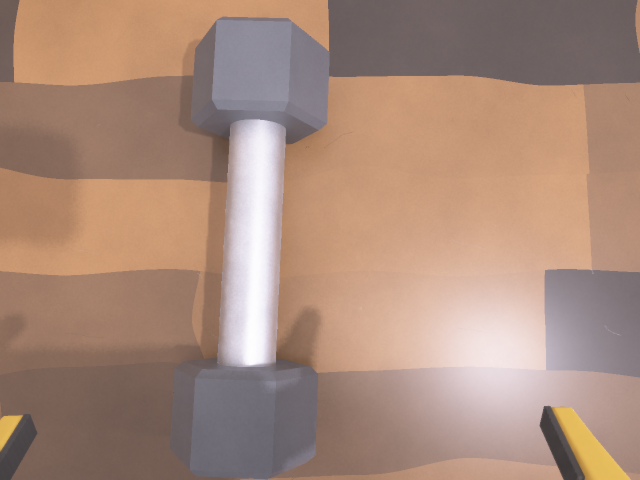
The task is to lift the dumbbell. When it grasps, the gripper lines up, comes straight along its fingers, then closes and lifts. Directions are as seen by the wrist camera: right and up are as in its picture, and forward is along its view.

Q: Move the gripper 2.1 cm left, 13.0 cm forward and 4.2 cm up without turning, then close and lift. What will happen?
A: It's held firmly, and lifts cleanly.

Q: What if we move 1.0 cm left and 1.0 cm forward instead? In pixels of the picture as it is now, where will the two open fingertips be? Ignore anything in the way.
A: [12, 408] and [477, 400]

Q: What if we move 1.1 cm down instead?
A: [34, 473] and [541, 466]

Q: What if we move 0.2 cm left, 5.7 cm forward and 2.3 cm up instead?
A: [122, 289] and [461, 283]

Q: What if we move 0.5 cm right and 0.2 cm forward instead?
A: [61, 420] and [561, 412]
